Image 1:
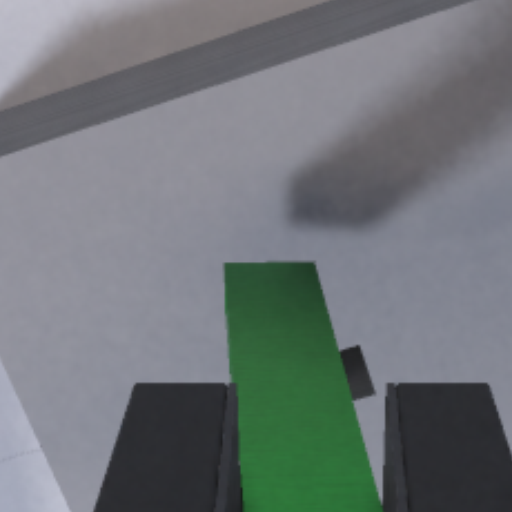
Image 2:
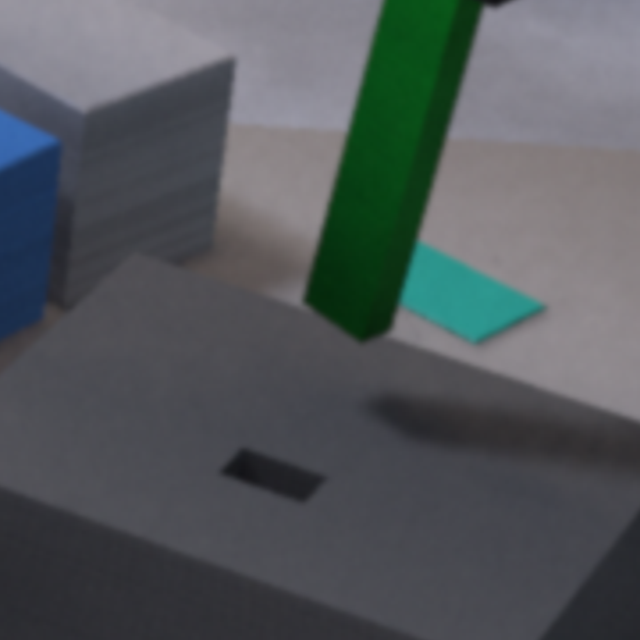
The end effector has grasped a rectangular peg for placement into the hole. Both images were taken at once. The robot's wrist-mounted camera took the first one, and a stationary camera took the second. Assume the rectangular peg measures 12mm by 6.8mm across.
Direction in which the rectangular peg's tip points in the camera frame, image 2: [-0.18, 0.82, 0.54]
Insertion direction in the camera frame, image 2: [-0.09, 0.85, 0.51]
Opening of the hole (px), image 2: [273, 475]
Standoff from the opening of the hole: 16 mm
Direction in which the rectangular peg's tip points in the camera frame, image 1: [-0.08, -0.45, 0.89]
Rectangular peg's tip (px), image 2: [346, 317]

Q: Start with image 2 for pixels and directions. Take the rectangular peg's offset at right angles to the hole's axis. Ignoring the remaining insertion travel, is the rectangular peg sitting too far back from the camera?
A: Yes.

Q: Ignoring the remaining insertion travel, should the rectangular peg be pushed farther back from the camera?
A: No.
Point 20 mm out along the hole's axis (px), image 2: [290, 355]
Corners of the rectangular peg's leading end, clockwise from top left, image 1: [223, 263], [314, 260], [314, 309], [225, 311]
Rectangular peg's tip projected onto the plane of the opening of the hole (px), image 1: [274, 248]
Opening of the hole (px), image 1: [324, 382]
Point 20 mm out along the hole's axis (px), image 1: [322, 441]
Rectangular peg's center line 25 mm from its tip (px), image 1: [280, 352]

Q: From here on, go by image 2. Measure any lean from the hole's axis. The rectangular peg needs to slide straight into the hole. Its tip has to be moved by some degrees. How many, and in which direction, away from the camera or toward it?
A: 2 degrees, toward the camera.
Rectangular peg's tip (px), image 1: [269, 286]

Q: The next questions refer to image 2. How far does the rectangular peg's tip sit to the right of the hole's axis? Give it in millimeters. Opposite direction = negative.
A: +7

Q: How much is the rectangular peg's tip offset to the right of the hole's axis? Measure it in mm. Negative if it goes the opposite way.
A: +7
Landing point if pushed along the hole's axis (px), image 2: [332, 408]

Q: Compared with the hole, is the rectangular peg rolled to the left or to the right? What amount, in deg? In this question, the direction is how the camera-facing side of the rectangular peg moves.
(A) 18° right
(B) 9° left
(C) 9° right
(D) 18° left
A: D

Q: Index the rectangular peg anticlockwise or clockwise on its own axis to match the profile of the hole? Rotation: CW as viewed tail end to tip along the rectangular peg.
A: Anticlockwise
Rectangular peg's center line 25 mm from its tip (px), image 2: [386, 171]
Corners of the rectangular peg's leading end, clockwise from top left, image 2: [301, 302], [332, 290], [391, 331], [361, 344]

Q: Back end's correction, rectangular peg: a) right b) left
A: b

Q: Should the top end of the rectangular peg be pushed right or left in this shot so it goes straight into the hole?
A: Left.
